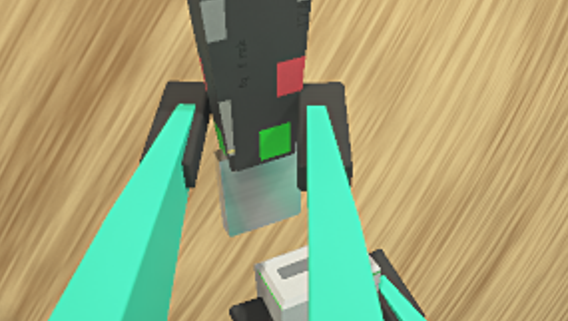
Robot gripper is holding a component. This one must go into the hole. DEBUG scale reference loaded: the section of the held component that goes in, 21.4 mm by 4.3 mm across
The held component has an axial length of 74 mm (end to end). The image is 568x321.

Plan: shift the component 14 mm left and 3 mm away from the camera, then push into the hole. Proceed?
No. That move goes the wrong way. Move the component 14 mm right and 3 mm away from the camera. Then push it straight in.
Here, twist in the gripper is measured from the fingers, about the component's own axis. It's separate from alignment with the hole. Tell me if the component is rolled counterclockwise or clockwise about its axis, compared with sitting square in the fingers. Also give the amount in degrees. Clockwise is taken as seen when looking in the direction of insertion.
counterclockwise, 26.6°
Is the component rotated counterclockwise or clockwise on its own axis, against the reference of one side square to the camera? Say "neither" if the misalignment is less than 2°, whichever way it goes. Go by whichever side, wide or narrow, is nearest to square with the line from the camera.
counterclockwise
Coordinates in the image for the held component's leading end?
[262, 220]
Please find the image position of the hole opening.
[312, 262]
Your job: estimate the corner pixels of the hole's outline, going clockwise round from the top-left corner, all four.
[275, 269], [340, 244], [348, 254], [282, 280]
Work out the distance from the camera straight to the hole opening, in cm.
18.8 cm
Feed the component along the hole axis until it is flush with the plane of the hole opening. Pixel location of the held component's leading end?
[266, 271]
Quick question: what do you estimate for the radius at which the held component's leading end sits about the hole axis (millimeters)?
14 mm
